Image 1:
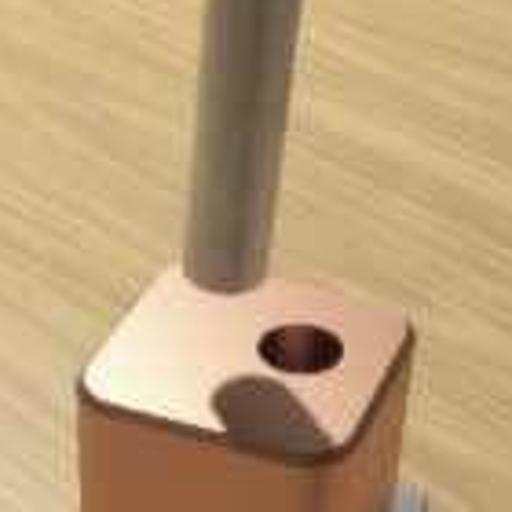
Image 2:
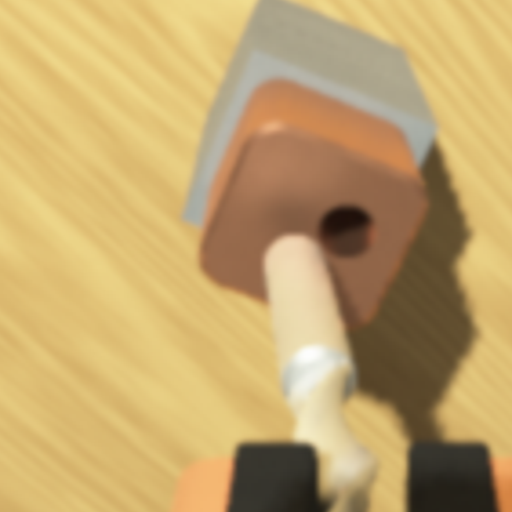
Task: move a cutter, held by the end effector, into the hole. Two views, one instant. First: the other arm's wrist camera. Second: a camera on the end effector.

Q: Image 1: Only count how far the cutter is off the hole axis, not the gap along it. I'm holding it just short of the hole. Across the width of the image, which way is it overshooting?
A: To the left.
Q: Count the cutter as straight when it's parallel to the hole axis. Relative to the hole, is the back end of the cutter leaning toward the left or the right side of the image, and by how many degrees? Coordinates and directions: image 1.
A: Toward the right side, 3 degrees
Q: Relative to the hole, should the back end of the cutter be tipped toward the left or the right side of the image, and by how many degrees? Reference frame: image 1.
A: Toward the left side, 3 degrees
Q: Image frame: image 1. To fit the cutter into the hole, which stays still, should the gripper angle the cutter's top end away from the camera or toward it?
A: Angle the top end 3 degrees toward the camera.
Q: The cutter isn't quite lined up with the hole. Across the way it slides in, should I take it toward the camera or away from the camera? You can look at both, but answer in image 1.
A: away
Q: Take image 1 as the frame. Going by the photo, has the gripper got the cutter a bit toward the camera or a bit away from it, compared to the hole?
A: A bit toward the camera, 1.8 mm.
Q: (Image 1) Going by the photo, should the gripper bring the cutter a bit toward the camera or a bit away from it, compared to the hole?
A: A bit away from the camera, 1.8 mm.
